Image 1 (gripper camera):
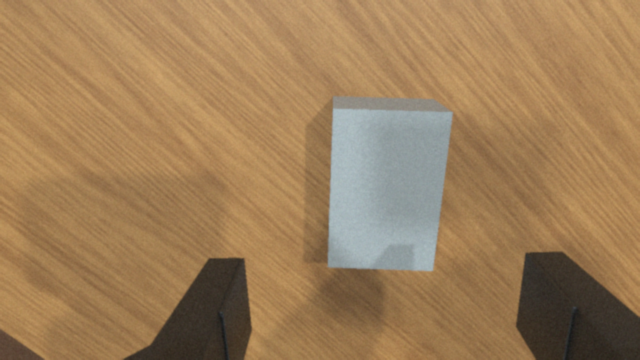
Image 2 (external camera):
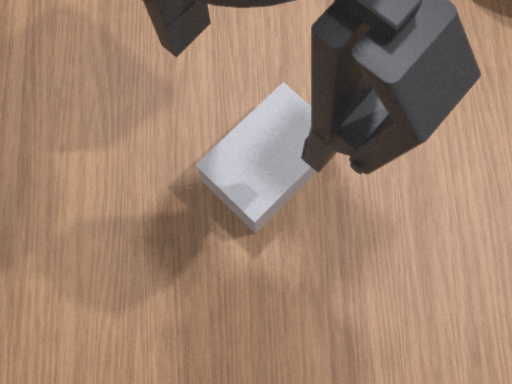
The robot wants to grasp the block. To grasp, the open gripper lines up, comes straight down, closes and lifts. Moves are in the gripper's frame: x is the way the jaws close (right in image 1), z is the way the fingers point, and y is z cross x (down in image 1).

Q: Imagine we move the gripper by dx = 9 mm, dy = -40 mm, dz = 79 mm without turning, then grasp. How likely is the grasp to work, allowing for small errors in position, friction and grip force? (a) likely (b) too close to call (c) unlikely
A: b
